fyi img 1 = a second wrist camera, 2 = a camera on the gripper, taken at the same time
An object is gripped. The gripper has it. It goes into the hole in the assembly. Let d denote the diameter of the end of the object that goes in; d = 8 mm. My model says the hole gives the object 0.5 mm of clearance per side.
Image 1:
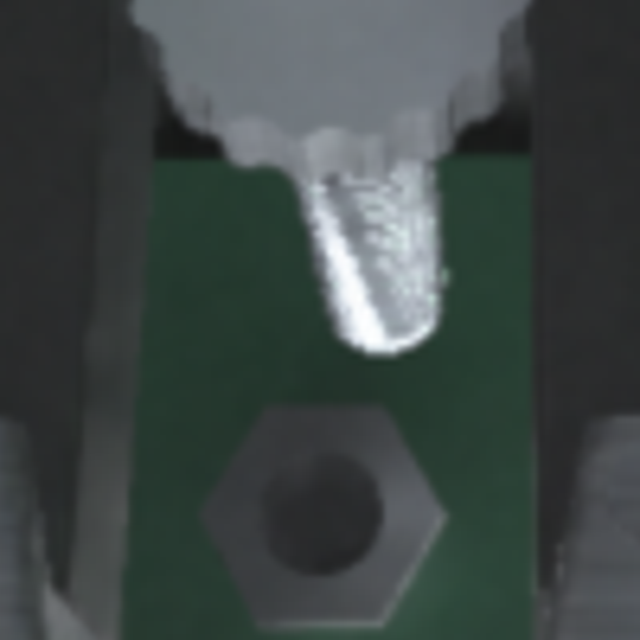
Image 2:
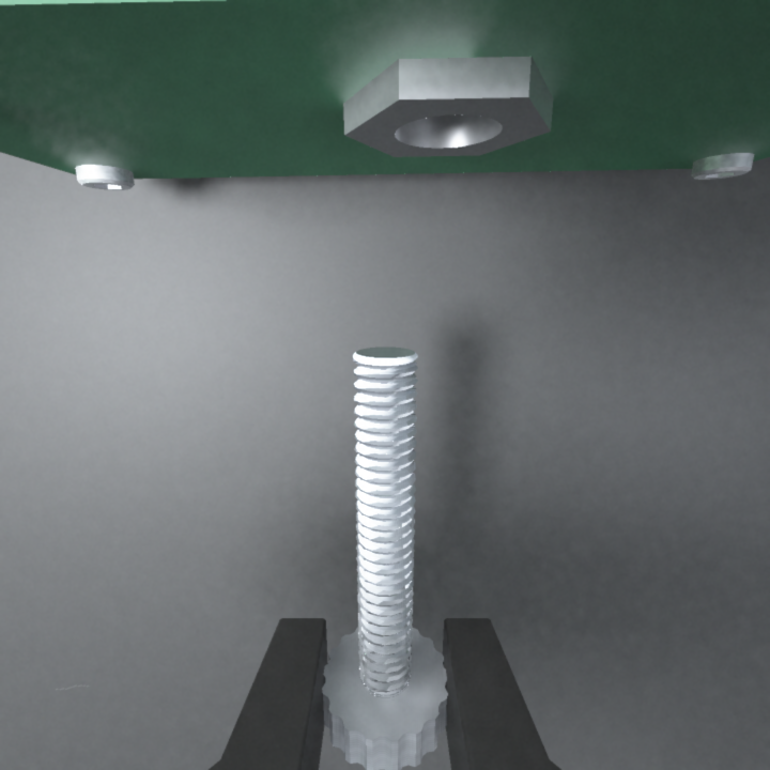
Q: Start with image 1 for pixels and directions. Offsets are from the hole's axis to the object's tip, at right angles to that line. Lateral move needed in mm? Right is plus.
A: -5.6 mm

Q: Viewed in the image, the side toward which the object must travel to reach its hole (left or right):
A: Left

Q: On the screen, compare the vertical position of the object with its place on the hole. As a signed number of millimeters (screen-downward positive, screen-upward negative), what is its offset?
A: -9.8 mm

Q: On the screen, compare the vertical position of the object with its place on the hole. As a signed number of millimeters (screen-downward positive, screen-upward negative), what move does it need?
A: +9.8 mm

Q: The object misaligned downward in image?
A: No
